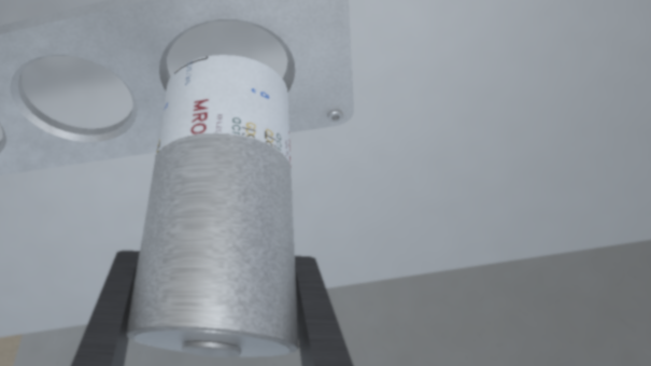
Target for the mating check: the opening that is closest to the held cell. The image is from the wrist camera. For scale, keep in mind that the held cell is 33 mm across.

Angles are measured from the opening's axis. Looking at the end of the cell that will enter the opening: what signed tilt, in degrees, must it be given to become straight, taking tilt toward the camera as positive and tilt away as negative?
-7.0°

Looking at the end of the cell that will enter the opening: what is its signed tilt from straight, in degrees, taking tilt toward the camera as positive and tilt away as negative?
7.0°

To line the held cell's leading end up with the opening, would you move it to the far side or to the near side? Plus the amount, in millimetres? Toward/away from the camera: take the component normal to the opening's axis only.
3.7 mm to the near side

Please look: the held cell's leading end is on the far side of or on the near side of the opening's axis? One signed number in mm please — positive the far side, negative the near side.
3.7
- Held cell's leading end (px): [226, 95]
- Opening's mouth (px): [226, 75]
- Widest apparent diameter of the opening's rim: 124 px
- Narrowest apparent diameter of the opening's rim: 91 px
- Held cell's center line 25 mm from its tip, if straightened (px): [226, 170]
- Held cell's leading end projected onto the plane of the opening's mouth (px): [226, 85]
